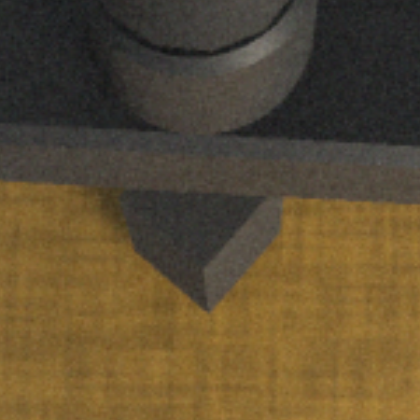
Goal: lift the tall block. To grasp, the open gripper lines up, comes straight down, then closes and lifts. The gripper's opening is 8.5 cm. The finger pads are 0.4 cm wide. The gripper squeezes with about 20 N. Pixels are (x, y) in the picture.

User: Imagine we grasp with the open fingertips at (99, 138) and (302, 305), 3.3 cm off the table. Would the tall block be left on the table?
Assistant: No.
